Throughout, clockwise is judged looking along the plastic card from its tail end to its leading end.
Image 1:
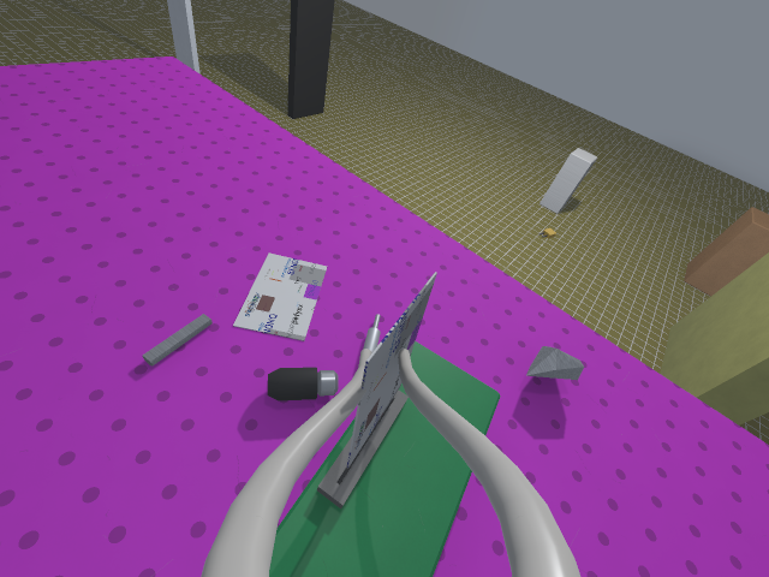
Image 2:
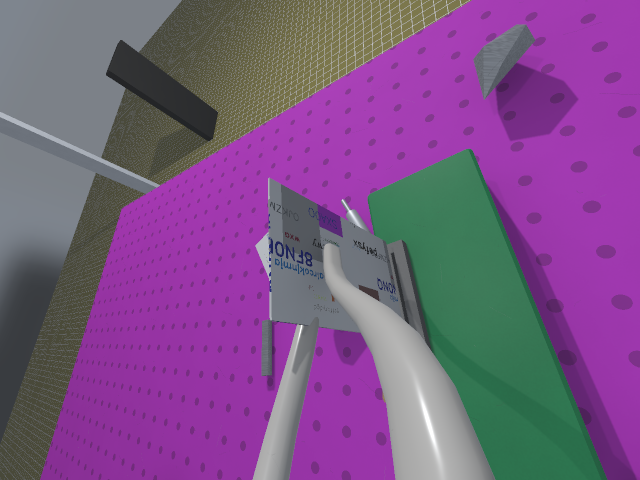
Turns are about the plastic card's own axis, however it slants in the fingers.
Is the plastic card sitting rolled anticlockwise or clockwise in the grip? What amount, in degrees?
30 degrees clockwise

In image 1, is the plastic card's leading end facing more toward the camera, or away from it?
Away
